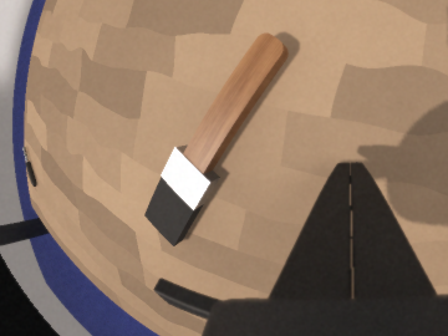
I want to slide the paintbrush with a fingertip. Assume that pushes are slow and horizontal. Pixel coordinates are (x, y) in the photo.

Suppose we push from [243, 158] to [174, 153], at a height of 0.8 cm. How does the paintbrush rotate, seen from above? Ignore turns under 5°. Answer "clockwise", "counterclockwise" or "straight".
counterclockwise
